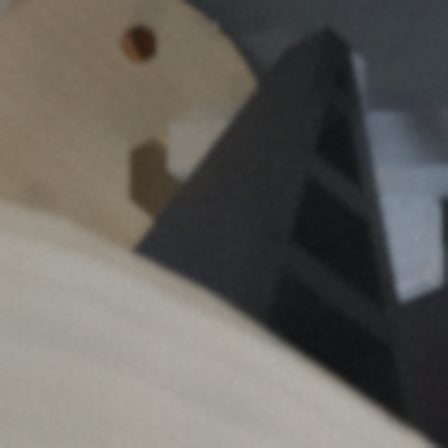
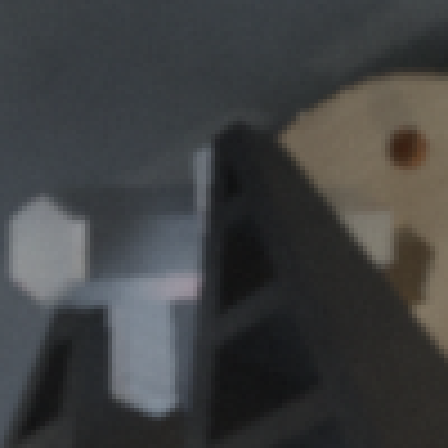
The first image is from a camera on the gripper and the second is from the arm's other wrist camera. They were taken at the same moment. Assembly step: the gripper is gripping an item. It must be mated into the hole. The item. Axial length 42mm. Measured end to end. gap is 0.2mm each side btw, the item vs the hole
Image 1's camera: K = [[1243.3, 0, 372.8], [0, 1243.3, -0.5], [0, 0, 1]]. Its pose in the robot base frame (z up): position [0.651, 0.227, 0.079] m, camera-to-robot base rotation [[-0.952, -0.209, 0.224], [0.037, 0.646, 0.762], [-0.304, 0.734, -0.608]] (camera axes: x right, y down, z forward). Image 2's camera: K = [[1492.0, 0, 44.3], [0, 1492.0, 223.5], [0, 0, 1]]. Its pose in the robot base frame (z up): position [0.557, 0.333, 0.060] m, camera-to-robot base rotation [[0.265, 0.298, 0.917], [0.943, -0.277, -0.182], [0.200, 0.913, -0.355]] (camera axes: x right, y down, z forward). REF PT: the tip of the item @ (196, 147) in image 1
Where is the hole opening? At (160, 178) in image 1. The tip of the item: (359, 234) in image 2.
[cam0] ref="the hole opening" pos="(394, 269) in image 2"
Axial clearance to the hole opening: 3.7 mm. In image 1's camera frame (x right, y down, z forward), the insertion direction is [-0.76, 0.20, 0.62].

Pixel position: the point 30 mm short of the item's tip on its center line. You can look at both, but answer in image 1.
(411, 141)
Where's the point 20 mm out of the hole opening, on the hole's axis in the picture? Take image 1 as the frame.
(299, 155)
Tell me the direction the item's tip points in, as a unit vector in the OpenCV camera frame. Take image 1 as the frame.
[-0.72, 0.10, 0.68]
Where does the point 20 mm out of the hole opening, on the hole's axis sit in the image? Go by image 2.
(254, 254)
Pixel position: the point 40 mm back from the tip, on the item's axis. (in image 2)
(56, 247)
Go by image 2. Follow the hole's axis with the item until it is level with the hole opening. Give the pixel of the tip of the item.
(382, 238)
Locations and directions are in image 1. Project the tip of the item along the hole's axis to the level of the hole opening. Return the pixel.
(172, 151)
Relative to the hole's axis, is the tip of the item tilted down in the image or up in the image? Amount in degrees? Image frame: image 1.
Up, 5 deg
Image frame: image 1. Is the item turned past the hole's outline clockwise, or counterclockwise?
counterclockwise
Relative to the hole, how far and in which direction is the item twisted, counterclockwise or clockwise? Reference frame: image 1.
It's twisted 5° counterclockwise.
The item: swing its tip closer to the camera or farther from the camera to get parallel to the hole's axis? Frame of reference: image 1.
Closer
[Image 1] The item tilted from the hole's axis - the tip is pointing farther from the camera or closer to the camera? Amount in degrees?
Farther, 4 deg
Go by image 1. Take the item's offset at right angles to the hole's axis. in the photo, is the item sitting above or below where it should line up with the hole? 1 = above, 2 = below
1
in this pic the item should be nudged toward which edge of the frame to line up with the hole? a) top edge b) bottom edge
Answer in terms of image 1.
b
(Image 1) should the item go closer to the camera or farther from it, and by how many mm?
closer to the camera, 2 mm
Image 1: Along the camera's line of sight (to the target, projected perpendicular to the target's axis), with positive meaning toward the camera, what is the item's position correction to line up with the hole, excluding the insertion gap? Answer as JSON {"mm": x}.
{"mm": 2}
